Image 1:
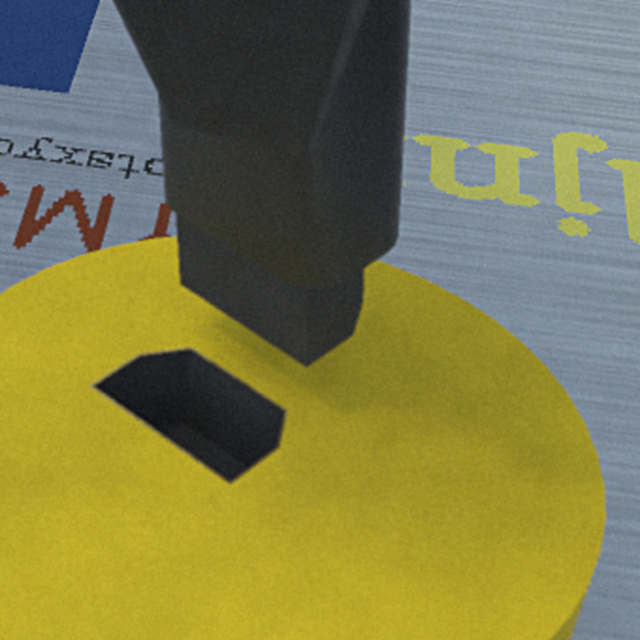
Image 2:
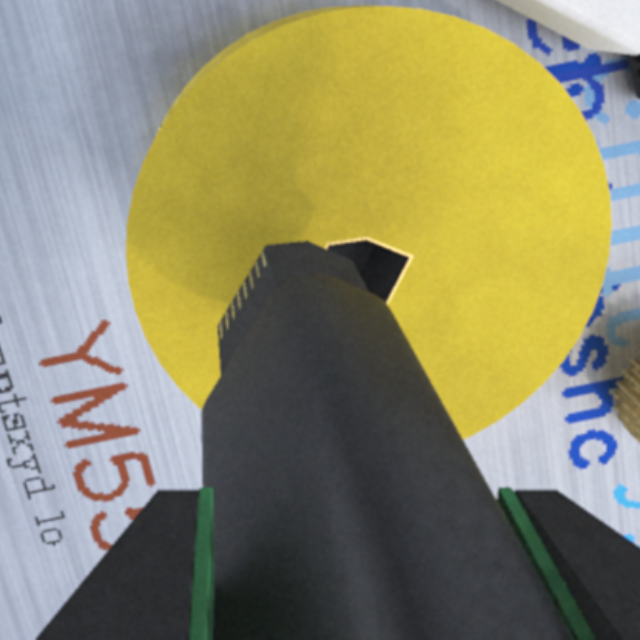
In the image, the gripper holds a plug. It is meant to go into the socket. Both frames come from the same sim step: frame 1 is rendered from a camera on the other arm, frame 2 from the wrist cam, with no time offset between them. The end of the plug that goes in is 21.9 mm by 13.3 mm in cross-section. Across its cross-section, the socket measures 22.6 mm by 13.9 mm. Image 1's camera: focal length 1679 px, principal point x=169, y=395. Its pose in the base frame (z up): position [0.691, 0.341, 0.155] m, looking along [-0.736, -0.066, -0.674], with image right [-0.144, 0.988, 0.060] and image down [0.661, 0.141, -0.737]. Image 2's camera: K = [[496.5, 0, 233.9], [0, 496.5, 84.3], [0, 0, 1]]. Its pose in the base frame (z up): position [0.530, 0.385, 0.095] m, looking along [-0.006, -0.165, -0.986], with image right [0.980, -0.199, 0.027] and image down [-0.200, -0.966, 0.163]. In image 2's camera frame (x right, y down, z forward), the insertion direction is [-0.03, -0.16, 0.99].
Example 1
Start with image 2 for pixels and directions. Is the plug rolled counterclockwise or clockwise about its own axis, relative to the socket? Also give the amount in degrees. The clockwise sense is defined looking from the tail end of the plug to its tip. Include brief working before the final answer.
Across its tip, its midline runs from x=240, y=284 to x=315, y=315
Matched to the socket, that would run from x=239, y=287 to x=317, y=313
So it's rolled about 4° clockwise
So: clockwise, 4 deg
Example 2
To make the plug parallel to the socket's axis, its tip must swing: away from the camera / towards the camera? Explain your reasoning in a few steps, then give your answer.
Tip at x=278, y=300
30 mm back along its center line: x=331, y=515
If it were straight, that would be at x=316, y=490
The difference has a component of 29.8 px away from the camera
At about 9.02 px/mm, that's 29.8 / 9.02 = 3.3 mm
Its tail end leans asin(3.3 / 30) = 6° that way, so its tip points towards the camera
So: away
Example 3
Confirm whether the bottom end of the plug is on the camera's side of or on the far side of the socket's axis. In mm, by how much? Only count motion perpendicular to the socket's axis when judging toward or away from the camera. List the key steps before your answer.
Image 2: tip at x=278, y=300, socket at x=345, y=298
Image 1: tip at x=280, y=300, socket at x=198, y=405
Let g be the gap along the axis, d the offset away from image 2's camera, and s the offset to the right in image 2
s ≈ -10.4 mm
In image 2 it looks -3.1 mm out along the axis: 0.57 g + 0.82 d + 0.08 s = -3.1
In image 1 it looks 13.8 mm out along the axis: 0.74 g - 0.03 d - 0.68 s = 13.8
Solving: g = 8.7 mm, d = -8.8 mm
So: camera's side, 8.8 mm
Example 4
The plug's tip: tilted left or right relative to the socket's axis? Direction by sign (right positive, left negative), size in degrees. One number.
-1
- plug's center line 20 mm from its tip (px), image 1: x=279, y=167
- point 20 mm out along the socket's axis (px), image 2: x=382, y=386
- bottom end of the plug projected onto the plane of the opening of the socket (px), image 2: x=272, y=269
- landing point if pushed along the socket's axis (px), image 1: x=272, y=355
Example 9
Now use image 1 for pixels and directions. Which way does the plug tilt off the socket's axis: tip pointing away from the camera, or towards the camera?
away
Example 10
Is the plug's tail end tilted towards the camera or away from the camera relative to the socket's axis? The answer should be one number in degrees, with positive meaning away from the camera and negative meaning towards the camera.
-2
